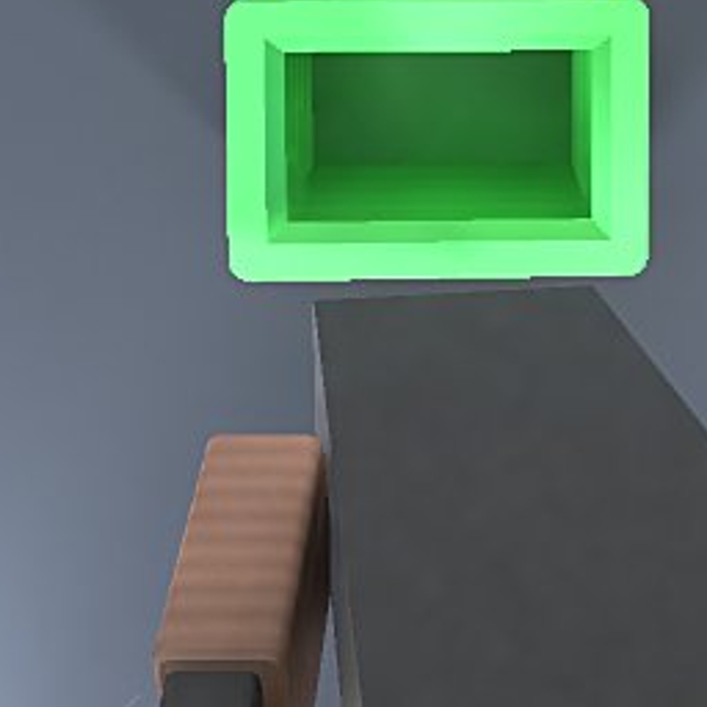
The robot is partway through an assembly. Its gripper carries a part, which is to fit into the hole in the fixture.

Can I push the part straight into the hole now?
Not yet. Tilt the part's rear end 7° left, pivoting on its tip. Shift the part 19 mm up in the image. Then guide it straight in.
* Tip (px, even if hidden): (454, 352)
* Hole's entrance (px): (439, 139)
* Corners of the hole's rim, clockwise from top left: (281, 54), (594, 52), (593, 222), (283, 227)
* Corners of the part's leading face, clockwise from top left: (321, 305), (583, 291), (582, 398), (322, 416)
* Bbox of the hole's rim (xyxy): [281, 52, 594, 227]
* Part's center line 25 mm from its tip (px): (492, 447)
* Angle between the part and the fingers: 27°
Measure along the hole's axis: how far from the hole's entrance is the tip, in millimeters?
Can't tell exactly from nearly end-on: about 13 to 31 mm. A look from the side would help.
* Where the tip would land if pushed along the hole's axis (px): (455, 300)
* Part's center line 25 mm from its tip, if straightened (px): (454, 451)
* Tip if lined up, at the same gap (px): (437, 172)
